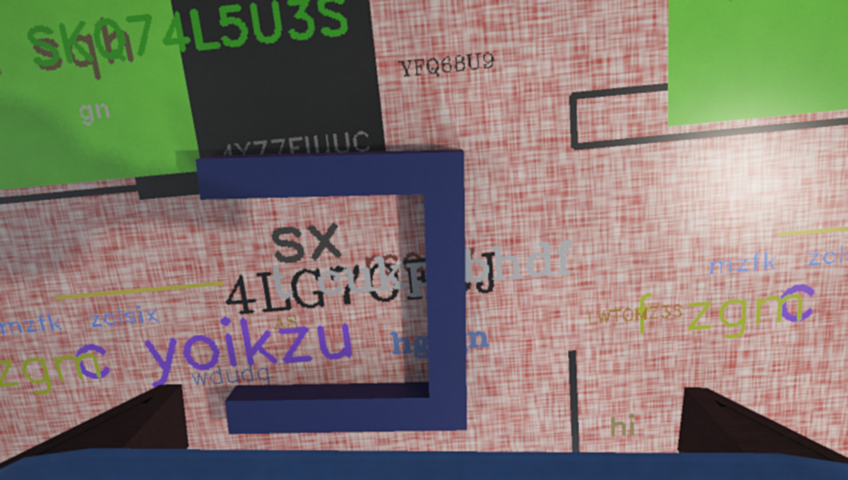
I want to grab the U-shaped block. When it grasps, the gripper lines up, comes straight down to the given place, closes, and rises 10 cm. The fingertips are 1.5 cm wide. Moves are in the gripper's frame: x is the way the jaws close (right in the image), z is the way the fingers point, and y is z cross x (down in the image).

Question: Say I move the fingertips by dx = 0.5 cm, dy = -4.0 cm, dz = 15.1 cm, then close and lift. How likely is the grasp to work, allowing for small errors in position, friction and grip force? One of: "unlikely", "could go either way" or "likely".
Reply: unlikely

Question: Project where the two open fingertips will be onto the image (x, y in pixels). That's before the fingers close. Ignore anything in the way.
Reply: (327, 159) and (560, 159)
